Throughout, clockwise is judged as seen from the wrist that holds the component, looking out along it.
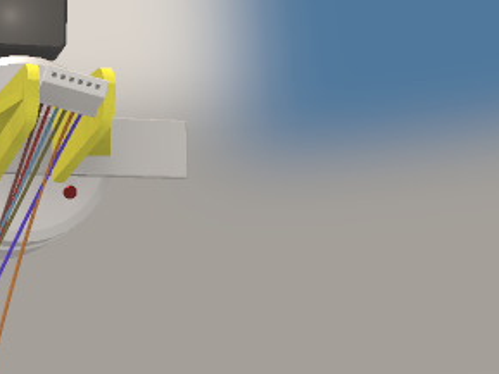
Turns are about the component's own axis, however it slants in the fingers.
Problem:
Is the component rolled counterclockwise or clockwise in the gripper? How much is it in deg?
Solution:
14 degrees counterclockwise
